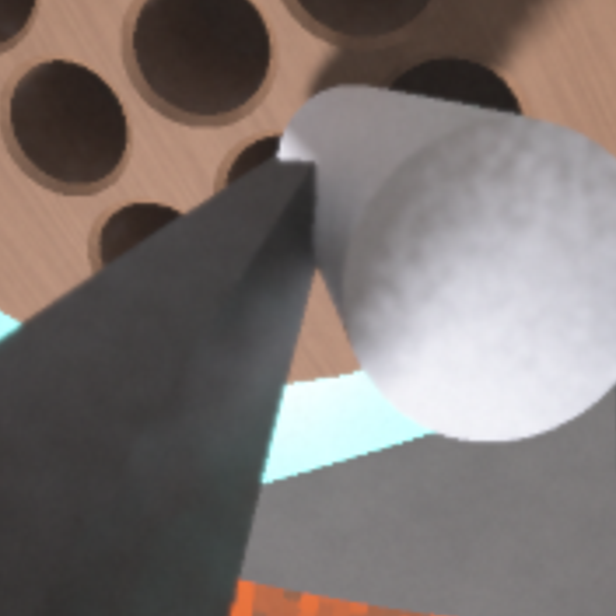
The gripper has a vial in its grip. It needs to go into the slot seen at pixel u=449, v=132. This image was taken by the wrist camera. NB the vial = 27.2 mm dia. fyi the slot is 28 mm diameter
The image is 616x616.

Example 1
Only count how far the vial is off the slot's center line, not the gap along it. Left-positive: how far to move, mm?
-16.0 mm
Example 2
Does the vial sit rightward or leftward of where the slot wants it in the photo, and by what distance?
Leftward, 16.0 mm
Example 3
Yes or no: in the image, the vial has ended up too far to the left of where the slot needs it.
Yes
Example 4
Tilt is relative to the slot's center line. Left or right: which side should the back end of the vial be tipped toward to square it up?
Left
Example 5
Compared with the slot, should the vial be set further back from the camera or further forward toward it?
Further forward
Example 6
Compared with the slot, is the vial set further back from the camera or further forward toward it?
Further back
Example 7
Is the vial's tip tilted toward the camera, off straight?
No.
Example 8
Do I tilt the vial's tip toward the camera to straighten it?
Yes.
